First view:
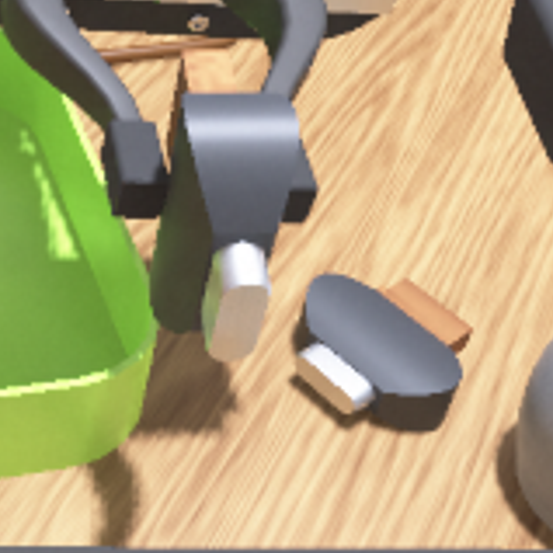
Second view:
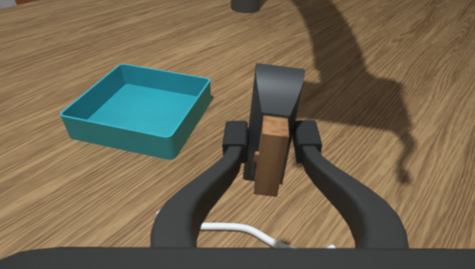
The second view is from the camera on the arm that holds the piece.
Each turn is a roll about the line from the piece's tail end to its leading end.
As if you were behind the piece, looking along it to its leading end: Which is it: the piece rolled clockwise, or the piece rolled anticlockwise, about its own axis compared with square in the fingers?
Clockwise
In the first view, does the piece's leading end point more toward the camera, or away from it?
Toward
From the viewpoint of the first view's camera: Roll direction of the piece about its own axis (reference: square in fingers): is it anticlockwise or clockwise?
Anticlockwise
